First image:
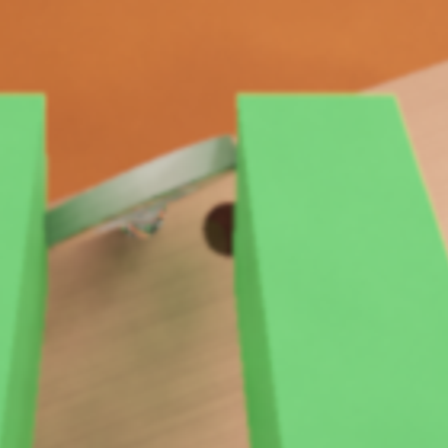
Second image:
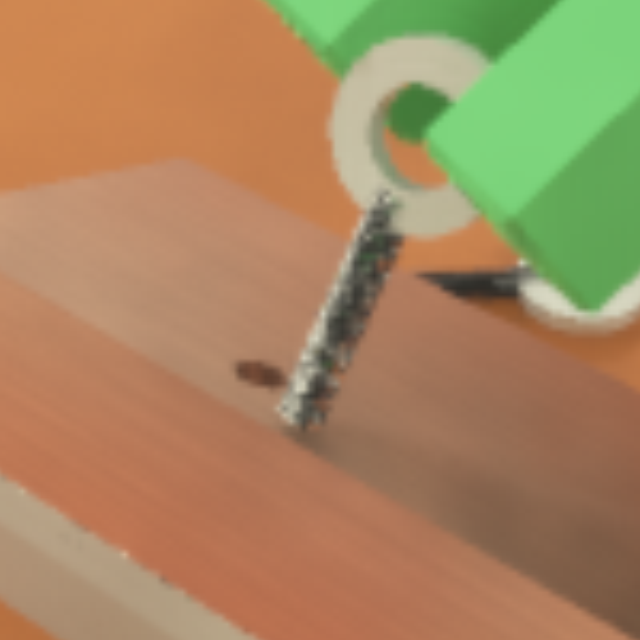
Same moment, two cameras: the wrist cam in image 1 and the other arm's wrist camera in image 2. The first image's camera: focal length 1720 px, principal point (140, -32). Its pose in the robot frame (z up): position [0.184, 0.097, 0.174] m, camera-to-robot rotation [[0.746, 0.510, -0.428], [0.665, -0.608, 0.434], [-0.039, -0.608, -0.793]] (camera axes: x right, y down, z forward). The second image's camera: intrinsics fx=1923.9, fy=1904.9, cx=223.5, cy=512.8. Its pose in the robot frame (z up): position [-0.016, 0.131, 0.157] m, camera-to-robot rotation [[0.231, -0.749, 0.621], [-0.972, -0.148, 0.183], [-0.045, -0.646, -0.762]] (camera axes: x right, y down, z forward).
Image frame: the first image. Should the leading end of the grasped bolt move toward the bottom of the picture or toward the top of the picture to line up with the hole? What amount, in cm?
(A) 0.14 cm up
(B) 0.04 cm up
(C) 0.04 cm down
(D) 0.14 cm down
D
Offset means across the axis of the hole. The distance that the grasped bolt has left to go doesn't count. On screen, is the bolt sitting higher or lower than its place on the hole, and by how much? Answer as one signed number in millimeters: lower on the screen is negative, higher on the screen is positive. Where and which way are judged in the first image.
+1.4 mm
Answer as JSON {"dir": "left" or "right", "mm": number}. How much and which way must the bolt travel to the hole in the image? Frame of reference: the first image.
{"dir": "right", "mm": 9.7}
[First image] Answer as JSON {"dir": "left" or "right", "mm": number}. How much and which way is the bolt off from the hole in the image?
{"dir": "left", "mm": 9.7}
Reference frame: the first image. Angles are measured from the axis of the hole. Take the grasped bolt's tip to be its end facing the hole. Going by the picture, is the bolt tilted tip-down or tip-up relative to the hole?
tip-up
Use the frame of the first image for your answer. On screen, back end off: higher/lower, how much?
Lower, 2°
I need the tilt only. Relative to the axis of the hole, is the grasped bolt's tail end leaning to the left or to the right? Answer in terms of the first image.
Left
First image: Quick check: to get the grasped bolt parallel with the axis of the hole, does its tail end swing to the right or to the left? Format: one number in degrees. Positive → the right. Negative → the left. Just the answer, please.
7
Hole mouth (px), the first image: (230, 229)
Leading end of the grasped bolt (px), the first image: (141, 214)
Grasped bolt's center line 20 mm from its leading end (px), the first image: (141, 203)
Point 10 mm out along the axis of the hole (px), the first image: (246, 220)
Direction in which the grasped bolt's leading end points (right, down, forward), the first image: [0.00, 0.20, 0.98]
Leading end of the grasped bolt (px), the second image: (299, 416)
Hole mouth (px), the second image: (261, 374)
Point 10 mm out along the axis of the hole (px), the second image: (284, 292)
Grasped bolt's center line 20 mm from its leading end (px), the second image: (371, 255)
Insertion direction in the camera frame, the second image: [-0.24, 0.84, 0.49]
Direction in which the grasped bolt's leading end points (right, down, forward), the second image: [-0.33, 0.77, 0.54]
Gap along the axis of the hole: 0.04 cm
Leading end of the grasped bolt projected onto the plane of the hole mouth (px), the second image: (298, 420)
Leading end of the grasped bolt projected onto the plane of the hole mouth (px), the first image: (140, 215)
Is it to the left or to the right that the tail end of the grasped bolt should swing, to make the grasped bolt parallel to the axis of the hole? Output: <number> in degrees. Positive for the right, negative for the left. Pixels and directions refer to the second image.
-6
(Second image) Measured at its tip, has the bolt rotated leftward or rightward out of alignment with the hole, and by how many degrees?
Leftward, 6°
